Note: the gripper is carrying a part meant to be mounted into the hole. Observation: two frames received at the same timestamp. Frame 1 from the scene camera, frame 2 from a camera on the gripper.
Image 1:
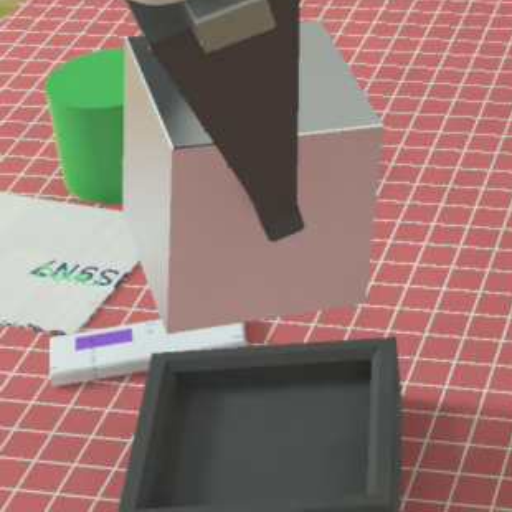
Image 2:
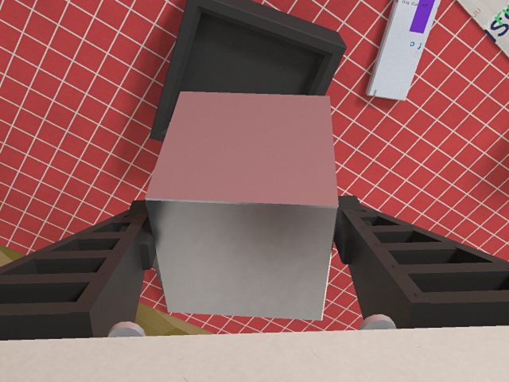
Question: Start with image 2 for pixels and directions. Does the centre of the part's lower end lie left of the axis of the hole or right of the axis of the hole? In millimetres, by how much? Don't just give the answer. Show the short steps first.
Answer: Leading end at (254, 152), hole at (243, 95)
Gap along the axis ≈ 41.4 mm
Pushed straight in, it lands at (250, 97)
Its miss has a component of 7.1 px right
Scale that way ≈ 2.76 px/mm
Offset = 7.1 / 2.76 = 2.6 mm
=> Right, 2.6 mm
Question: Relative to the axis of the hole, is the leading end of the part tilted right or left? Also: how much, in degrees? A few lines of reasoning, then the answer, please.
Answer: Leading end at (254, 152)
30 mm back along its center line: (247, 225)
If it were straight, that would be at (259, 211)
The difference has a component of 13.1 px left
At about 4.01 px/mm, that's 13.1 / 4.01 = 3.3 mm
Its rear end leans asin(3.3 / 30) = 6° that way, so its leading end points right
=> Right, 6°
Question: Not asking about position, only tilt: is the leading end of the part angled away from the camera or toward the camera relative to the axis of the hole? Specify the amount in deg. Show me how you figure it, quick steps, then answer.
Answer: If it were straight, the part would be seen about 29° from end-on
It's seen about 38° from end-on
Its rear end leans 38 - 29 = 9° away from the camera, so its leading end points toward the camera
=> Toward, 9°
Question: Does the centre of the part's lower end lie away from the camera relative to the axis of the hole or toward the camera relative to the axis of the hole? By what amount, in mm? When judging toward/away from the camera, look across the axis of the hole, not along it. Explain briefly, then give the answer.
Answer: Image 2: leading end at (254, 152), hole at (243, 95)
Image 1: leading end at (241, 258), hole at (264, 423)
Let g be the gap along the axis, d the offset away from image 2's camera, and s the offset to the right in image 2
s ≈ 2.6 mm
In image 2 it looks 16.9 mm out along the axis: 0.39 g + 0.92 d - 0.02 s = 16.9
In image 1 it looks 33.8 mm out along the axis: 0.78 g + 0.14 d + 0.62 s = 33.8
Solving: g = 41.1 mm, d = 1.0 mm
=> Away, 1.0 mm
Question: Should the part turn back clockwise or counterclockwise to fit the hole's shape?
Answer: clockwise
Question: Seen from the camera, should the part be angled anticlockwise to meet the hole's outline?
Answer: No
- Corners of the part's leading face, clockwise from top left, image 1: (122, 214), (307, 191), (365, 304), (166, 335)
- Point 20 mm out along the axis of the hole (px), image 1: (253, 349)
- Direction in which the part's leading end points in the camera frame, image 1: [-0.13, 0.84, 0.53]
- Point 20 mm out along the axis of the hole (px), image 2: (244, 118)
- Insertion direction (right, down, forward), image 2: [-0.04, -0.55, 0.83]
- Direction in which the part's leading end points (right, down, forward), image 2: [0.07, -0.66, 0.75]
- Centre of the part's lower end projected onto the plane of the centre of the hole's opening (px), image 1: (265, 415)
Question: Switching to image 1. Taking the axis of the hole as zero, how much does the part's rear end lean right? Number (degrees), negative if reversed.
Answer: 9
